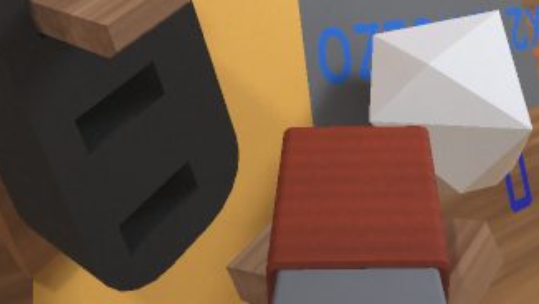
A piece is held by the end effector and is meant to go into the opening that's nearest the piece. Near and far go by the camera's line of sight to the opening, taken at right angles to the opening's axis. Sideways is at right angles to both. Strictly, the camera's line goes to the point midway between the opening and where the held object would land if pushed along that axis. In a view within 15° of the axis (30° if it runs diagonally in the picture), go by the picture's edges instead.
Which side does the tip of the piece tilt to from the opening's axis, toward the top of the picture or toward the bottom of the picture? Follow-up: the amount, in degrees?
down, 9 degrees

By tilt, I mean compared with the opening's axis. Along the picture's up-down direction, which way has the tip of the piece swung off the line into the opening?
Downward

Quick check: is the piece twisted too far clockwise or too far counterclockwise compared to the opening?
clockwise

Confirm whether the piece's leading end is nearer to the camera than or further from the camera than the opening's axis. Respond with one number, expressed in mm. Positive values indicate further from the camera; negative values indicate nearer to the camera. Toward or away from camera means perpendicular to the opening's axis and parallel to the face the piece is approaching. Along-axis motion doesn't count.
4.3

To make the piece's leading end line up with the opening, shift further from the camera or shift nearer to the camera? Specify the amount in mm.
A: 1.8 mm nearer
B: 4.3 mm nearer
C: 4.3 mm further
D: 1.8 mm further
B

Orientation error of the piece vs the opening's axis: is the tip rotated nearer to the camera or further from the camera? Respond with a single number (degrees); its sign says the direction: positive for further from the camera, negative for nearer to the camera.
18

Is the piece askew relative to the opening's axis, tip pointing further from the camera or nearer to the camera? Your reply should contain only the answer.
further

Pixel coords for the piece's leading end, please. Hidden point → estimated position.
x=263, y=249

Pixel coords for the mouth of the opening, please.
x=161, y=206

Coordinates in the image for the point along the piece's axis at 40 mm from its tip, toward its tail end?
x=438, y=279

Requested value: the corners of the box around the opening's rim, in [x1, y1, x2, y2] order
[118, 159, 199, 257]

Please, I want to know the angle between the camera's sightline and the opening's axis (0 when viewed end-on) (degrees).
45 degrees

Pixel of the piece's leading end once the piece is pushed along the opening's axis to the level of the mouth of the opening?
x=180, y=203
